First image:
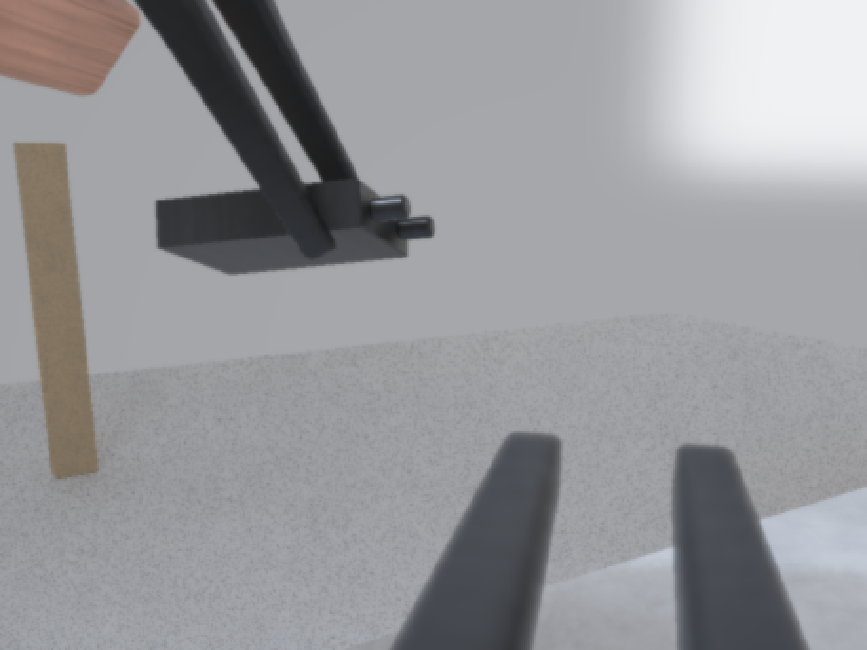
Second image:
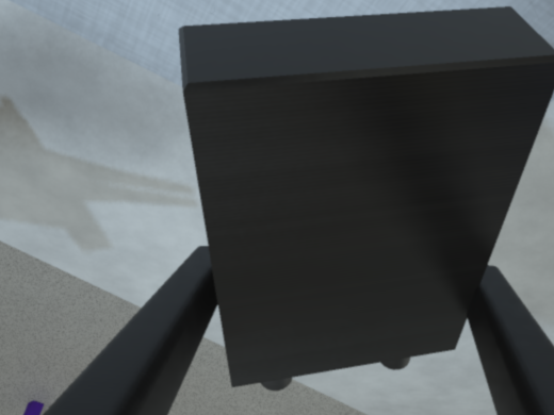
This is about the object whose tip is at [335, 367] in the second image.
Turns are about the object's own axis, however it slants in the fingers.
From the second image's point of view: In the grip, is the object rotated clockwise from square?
No
